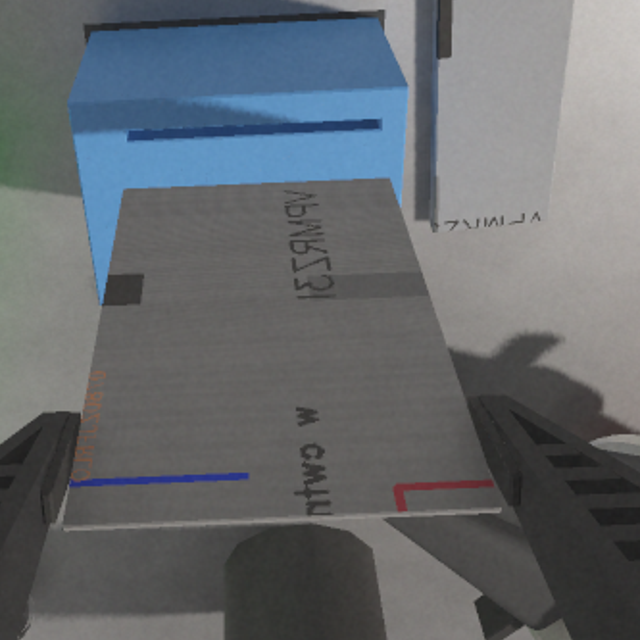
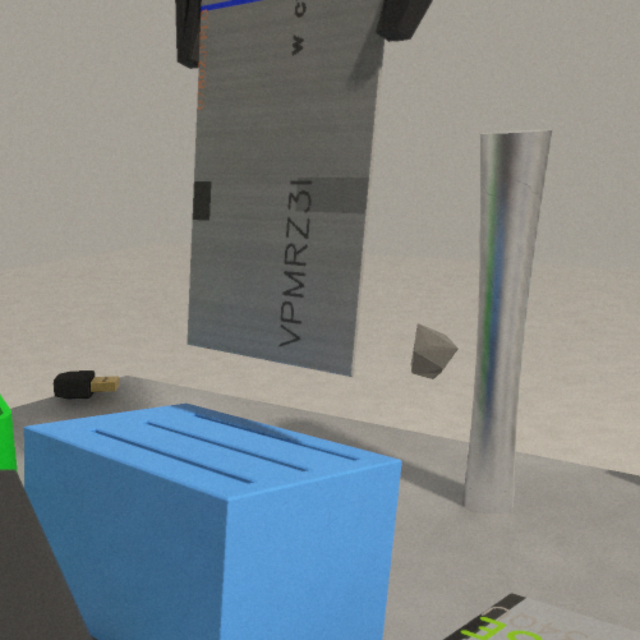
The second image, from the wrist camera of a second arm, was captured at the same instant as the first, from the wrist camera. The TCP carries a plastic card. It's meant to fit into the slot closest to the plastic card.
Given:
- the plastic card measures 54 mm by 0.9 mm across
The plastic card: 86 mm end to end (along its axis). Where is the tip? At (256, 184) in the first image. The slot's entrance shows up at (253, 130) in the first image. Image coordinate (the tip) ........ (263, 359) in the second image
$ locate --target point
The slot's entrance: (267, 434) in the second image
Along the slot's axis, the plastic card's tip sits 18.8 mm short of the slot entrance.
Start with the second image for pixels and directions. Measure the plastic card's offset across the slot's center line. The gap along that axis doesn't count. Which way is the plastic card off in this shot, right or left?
It's off to the left.
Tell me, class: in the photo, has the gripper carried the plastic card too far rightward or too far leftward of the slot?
It has carried it too far leftward.
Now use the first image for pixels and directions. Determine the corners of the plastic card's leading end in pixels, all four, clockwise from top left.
(130, 188), (382, 177), (382, 181), (130, 192)
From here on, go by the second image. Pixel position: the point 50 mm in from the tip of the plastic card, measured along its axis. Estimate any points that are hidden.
(277, 136)
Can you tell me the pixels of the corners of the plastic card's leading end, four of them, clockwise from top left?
(190, 345), (193, 345), (348, 375), (346, 376)
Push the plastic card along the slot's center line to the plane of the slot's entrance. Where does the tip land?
(258, 436)
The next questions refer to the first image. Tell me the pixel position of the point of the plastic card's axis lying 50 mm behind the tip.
(268, 338)
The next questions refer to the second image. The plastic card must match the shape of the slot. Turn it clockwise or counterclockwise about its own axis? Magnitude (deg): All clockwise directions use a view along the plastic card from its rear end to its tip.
0°
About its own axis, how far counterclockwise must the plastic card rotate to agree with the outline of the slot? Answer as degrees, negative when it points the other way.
0
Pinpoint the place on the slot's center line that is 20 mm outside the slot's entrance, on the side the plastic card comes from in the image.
(273, 353)
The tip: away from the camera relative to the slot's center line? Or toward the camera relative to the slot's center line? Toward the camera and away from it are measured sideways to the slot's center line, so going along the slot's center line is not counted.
toward
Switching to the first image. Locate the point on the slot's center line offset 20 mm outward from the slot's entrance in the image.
(256, 173)
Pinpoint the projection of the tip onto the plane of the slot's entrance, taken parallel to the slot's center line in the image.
(253, 143)
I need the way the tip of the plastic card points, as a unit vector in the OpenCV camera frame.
[-0.02, -0.55, 0.84]
